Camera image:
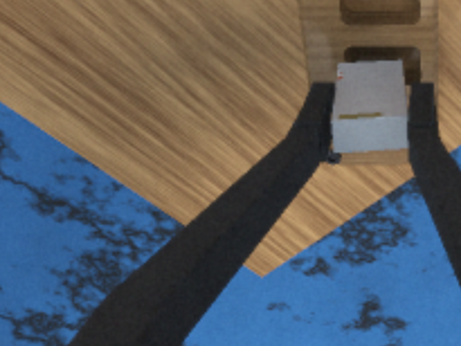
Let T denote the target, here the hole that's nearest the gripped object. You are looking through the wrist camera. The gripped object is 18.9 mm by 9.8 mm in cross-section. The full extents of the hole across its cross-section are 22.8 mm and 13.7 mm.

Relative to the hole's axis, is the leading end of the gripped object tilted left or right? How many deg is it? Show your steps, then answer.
Leading end at (371, 75)
30 mm back along its center line: (371, 133)
If it were straight, that would be at (359, 139)
The difference has a component of 10.6 px right
At about 4.06 px/mm, that's 10.6 / 4.06 = 2.6 mm
Its rear end leans asin(2.6 / 30) = 5° that way, so its leading end points left
Final answer: 5° left
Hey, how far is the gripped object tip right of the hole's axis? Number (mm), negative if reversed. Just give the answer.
-2.9
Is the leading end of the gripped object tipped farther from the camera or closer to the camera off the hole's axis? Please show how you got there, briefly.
If it were straight, the gripped object would be seen about 32° from end-on
It's seen about 29° from end-on
Its rear end leans 32 - 29 = 3° closer to the camera, so its leading end points farther from the camera
Final answer: farther
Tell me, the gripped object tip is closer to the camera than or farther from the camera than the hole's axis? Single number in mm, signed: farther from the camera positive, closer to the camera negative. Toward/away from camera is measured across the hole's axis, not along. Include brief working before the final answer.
Leading end at (371, 75), hole at (383, 66)
Gap along the axis ≈ 1.3 mm
Pushed straight in, it lands at (371, 73)
Its miss has a component of 8.8 px farther from the camera
Scale that way ≈ 2.84 px/mm
Offset = 8.8 / 2.84 = 3.1 mm
Final answer: 3.1
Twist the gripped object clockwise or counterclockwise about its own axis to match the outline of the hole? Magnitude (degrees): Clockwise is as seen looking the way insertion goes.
0°
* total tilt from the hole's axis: 6°
